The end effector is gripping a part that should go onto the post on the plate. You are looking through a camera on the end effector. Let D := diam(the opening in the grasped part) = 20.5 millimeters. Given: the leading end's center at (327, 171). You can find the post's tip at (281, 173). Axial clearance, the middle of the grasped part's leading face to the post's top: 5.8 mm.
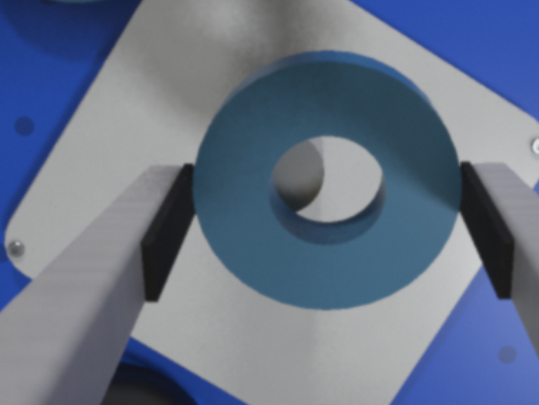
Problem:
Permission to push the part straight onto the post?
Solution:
Not yet. Swing the part's tail end 9.2 degrees toward the top of the picture, pivoting on its leading end. Move the part 8.8 mm to the left and 1.6 mm toward the bottom of the picture. Then slide it straight on.
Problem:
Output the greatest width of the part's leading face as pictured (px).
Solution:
249 px
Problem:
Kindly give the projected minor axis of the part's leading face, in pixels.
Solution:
231 px
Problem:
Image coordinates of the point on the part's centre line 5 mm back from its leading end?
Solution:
(327, 182)
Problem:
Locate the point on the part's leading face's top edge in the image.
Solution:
(327, 49)
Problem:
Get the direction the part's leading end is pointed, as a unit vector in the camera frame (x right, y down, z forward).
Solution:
[0.00, -0.25, 0.97]
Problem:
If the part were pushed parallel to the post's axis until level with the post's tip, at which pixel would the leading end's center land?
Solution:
(326, 164)
